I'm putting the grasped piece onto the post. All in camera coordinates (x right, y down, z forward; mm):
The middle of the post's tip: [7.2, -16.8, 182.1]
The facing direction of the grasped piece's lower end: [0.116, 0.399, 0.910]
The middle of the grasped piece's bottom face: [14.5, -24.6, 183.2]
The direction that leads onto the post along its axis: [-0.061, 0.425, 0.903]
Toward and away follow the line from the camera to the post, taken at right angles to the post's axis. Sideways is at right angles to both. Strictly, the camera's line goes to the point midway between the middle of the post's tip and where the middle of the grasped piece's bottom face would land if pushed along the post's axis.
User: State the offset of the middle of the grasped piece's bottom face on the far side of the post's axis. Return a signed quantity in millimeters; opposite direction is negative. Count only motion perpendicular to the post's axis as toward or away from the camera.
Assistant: 9
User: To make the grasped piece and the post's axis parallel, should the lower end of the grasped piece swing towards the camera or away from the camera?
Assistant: Towards
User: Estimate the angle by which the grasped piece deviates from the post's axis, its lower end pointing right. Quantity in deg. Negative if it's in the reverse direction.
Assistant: 10
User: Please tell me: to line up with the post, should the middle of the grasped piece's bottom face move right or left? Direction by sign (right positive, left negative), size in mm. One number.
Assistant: -5
